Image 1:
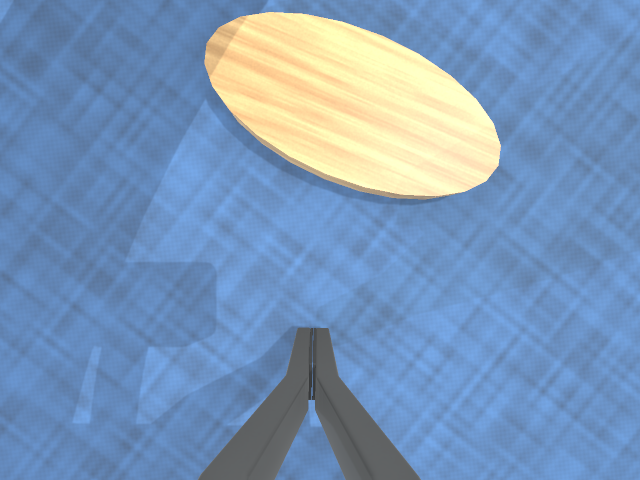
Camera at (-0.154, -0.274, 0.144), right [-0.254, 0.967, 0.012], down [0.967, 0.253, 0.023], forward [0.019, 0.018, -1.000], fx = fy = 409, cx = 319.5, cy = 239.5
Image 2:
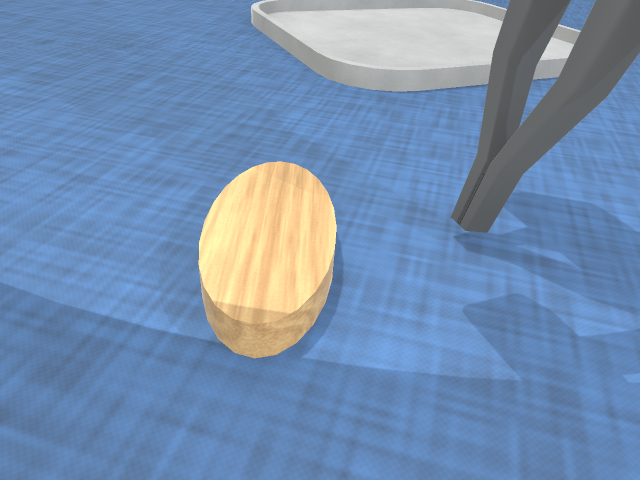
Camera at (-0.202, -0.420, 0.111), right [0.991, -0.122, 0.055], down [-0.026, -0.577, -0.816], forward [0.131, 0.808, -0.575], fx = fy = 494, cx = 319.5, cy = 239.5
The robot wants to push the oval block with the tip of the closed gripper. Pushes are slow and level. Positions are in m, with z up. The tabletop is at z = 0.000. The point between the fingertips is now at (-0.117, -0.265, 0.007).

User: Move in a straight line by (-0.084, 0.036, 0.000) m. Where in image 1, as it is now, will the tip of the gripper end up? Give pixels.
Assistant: (479, 130)

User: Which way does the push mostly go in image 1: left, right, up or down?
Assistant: up

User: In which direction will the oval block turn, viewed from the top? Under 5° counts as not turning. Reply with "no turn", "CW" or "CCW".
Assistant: CCW

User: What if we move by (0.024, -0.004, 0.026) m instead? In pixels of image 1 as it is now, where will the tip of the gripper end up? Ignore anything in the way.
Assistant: (277, 450)

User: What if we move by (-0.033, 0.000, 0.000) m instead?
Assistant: (338, 248)
